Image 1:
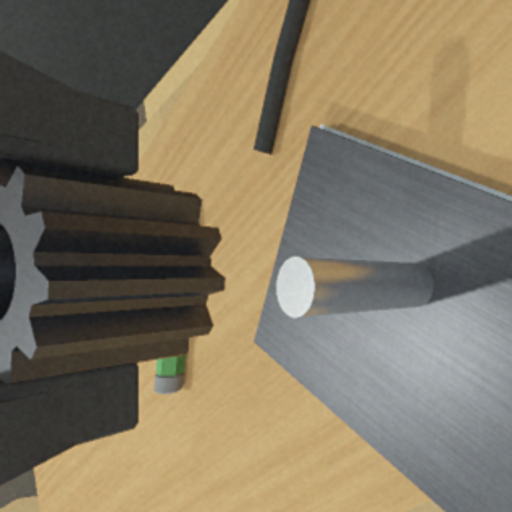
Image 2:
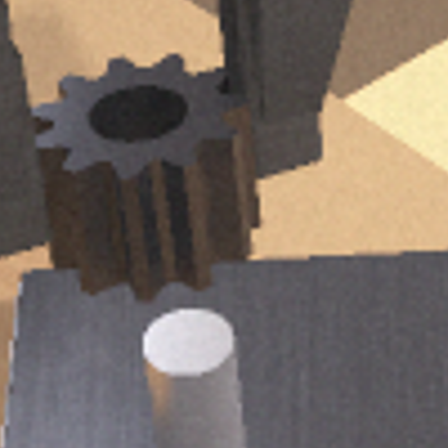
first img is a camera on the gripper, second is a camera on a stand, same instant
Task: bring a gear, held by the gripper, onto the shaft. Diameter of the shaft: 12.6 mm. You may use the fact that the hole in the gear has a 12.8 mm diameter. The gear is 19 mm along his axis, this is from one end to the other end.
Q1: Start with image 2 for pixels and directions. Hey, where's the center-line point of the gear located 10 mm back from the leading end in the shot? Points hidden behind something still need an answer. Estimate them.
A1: (145, 172)
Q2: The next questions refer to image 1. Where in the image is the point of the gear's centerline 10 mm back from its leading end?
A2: (90, 271)
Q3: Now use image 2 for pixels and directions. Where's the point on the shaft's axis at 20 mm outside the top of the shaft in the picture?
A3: (175, 234)
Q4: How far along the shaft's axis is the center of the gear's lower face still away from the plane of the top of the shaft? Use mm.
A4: 21.5 mm
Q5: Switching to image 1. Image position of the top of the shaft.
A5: (294, 287)
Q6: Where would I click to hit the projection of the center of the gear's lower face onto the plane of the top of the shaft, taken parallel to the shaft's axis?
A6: (293, 272)
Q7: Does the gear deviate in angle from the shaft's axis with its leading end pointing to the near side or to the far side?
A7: far side
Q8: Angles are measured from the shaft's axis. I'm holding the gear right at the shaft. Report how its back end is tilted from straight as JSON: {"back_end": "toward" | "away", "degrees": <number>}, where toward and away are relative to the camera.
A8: {"back_end": "toward", "degrees": 7}
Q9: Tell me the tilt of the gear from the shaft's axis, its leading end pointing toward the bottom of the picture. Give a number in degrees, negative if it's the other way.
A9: -1
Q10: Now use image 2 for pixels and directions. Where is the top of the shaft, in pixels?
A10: (188, 341)
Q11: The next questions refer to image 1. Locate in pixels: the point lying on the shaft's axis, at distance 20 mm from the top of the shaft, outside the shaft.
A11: (181, 288)
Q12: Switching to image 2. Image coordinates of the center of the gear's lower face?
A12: (154, 235)
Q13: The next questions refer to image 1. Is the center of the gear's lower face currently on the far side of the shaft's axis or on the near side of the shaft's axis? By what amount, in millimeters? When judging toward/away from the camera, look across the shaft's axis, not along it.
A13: 0.4 mm to the far side
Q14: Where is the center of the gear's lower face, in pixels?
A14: (169, 270)
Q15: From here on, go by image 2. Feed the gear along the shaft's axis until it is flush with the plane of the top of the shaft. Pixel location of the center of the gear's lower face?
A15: (169, 350)
